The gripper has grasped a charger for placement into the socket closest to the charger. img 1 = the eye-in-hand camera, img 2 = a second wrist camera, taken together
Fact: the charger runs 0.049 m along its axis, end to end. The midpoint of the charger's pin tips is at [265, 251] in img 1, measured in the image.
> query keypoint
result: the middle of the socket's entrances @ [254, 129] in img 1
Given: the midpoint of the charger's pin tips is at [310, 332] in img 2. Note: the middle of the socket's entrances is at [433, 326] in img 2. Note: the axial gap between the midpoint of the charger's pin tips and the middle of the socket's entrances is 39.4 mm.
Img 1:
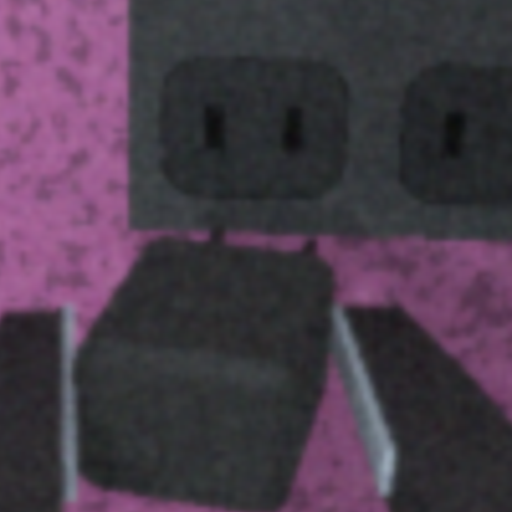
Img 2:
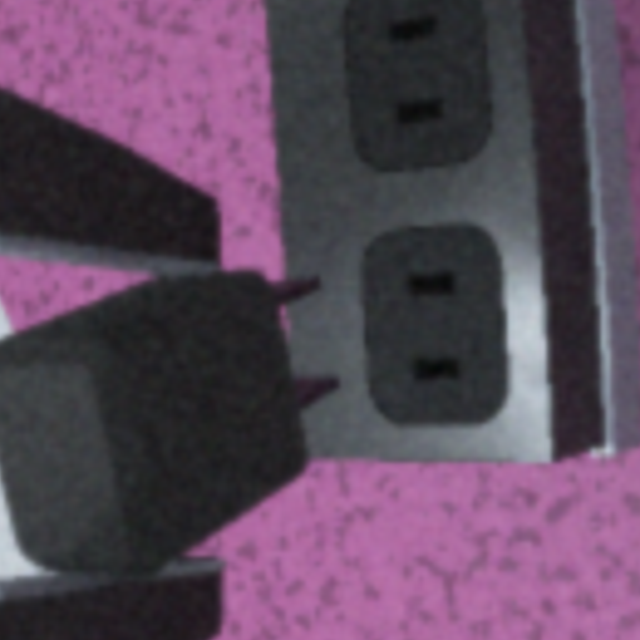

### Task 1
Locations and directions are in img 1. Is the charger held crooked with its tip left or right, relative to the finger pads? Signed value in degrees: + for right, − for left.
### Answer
18
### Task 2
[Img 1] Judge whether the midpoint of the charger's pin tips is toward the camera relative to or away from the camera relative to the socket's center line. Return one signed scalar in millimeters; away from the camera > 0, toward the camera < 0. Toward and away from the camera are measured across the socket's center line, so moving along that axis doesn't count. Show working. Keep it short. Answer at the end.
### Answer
Img 1: tip at [265, 251], socket at [254, 129]
Img 2: tip at [310, 332], socket at [433, 326]
Let g be the gap along the axis, d the offset away from img 1's camera, and s the offset to the right in img 1
s ≈ 0.5 mm
In img 1 it looks 16.7 mm out along the axis: 0.34 g + 0.94 d = 16.7
In img 2 it looks 15.4 mm out along the axis: 0.47 g - 0.88 d + 0.05 s = 15.4
Solving: g = 39.3 mm, d = 3.5 mm
Final answer: 3.5
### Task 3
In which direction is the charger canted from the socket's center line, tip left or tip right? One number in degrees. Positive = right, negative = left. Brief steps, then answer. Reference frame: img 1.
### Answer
Tip at [265, 251]
30 mm back along its center line: [216, 355]
If it were straight, that would be at [271, 357]
The difference has a component of 54.6 px left
At about 8.46 px/mm, that's 54.6 / 8.46 = 6.5 mm
Its rear end leans asin(6.5 / 30) = 13° that way, so its tip points right
Final answer: 13
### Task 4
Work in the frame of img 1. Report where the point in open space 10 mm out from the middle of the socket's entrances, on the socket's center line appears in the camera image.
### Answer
[255, 151]
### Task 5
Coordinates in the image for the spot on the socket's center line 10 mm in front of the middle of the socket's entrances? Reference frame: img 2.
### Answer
[401, 329]
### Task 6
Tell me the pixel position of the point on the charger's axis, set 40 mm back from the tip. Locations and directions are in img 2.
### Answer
[109, 436]
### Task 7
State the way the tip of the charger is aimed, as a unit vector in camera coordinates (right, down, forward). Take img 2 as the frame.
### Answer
[0.58, -0.33, 0.75]
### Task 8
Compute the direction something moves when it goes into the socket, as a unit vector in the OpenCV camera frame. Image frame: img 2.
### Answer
[0.61, -0.12, 0.78]
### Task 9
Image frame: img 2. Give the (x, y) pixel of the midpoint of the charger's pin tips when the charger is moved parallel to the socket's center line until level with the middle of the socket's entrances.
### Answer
[454, 319]
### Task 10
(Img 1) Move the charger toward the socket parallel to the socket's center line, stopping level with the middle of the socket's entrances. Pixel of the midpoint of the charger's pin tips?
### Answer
[259, 150]
